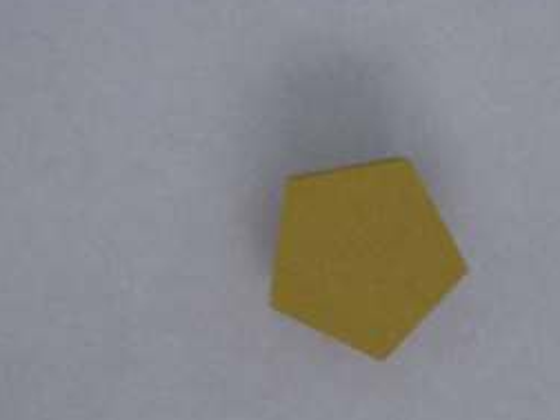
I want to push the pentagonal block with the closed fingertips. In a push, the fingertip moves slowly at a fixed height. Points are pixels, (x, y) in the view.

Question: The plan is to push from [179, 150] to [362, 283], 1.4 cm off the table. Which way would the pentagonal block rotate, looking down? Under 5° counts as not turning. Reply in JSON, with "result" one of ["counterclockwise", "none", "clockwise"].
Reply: {"result": "counterclockwise"}
